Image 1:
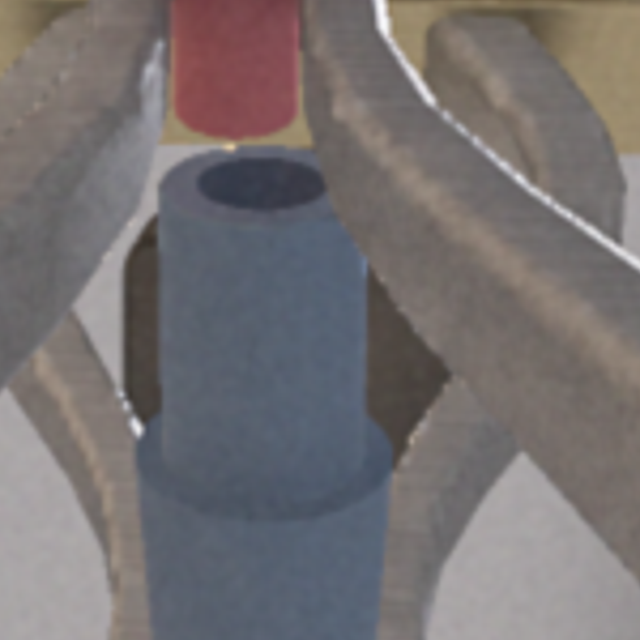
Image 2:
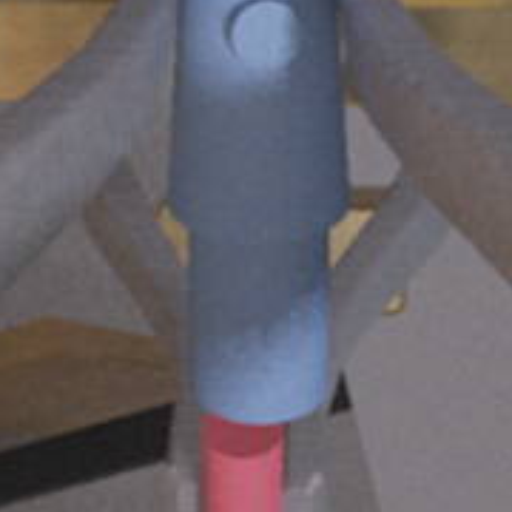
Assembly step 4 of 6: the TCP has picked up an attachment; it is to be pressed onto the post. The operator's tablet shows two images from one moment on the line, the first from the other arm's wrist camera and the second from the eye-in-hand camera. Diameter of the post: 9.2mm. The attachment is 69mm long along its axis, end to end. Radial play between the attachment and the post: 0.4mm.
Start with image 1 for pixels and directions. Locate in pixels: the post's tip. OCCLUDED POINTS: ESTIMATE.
(236, 108)

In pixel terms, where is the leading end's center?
(262, 183)

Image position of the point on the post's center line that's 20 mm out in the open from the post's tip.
(237, 335)

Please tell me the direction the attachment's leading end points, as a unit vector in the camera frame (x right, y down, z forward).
[-0.02, -0.97, -0.24]

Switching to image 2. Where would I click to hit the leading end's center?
(258, 384)

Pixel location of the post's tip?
(242, 429)

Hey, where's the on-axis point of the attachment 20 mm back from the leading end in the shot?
(258, 219)

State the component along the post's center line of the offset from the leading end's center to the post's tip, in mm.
6.3

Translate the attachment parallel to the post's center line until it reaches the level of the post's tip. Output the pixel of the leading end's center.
(259, 429)

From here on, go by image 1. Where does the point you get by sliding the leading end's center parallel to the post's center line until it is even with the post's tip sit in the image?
(261, 108)

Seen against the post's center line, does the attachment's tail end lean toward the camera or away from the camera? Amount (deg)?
8° toward

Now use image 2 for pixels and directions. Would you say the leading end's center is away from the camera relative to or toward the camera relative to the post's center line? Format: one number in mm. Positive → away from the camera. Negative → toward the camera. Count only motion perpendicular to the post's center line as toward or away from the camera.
0.0
